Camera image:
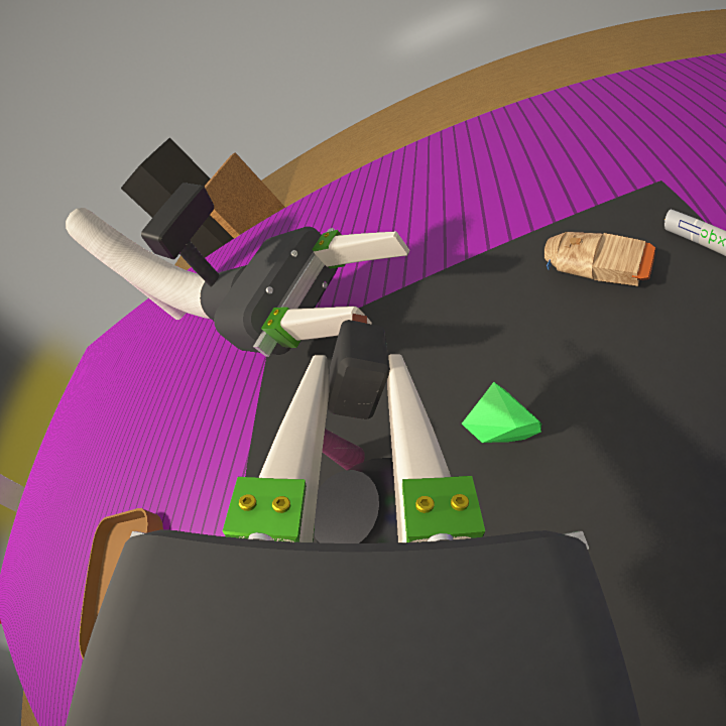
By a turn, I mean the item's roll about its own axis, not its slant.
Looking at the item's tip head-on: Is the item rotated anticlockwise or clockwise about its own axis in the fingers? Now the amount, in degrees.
16 degrees anticlockwise
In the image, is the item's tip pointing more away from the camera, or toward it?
Away
